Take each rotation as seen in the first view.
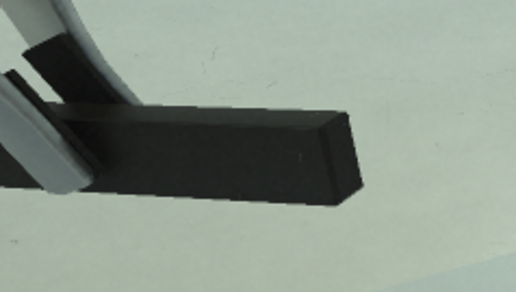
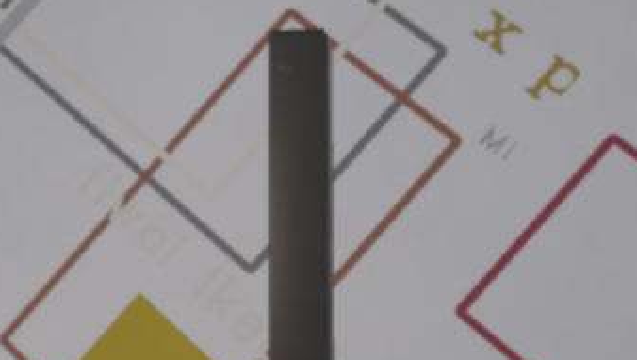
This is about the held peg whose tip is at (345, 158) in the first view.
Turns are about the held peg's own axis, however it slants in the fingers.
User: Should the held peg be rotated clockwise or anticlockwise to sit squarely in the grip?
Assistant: Anticlockwise

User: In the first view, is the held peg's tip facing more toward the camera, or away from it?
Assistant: Toward
